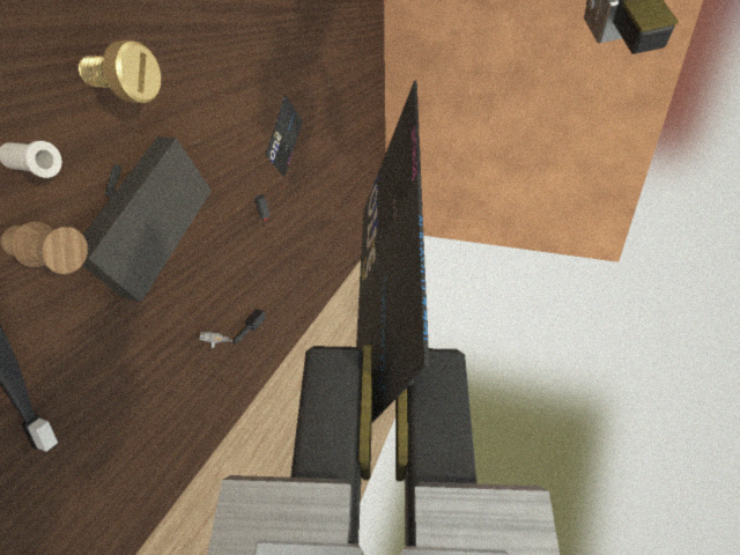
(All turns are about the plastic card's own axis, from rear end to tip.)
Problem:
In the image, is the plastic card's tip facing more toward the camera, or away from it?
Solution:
away

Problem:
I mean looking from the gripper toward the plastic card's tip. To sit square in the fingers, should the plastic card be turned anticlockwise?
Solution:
yes

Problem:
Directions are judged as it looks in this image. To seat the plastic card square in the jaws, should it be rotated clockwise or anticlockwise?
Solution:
anticlockwise
